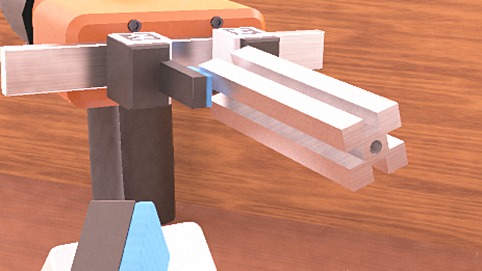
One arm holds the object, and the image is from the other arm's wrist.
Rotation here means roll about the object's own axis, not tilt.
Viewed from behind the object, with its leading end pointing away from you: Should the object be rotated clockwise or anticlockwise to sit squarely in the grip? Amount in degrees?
17 degrees anticlockwise
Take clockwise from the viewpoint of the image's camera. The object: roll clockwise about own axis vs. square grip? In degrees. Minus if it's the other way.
-17
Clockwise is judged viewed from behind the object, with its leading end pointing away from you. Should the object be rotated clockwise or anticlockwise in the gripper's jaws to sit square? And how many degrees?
17 degrees anticlockwise
